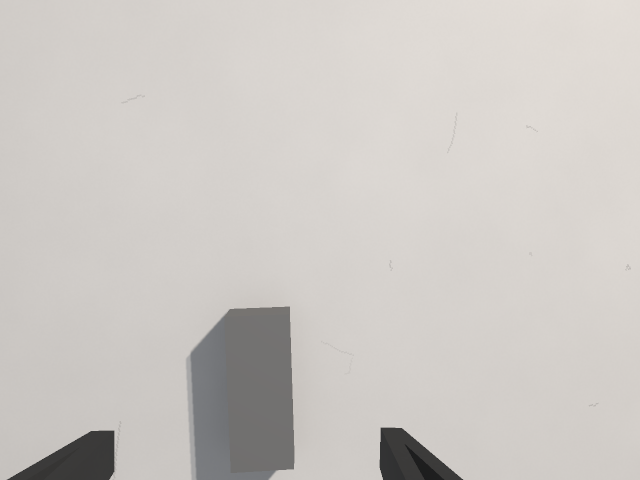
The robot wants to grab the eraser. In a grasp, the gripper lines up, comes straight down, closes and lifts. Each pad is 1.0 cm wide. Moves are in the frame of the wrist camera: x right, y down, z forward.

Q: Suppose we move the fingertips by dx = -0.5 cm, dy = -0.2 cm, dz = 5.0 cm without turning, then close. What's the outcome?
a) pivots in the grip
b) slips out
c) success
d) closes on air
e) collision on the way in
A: c

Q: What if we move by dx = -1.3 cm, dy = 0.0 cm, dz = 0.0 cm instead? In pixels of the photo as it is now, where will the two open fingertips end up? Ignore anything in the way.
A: (57, 450) and (325, 447)

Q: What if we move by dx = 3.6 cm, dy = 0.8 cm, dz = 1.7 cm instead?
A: (278, 446) and (498, 444)

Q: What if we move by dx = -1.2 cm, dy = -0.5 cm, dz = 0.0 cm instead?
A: (63, 430) and (330, 428)
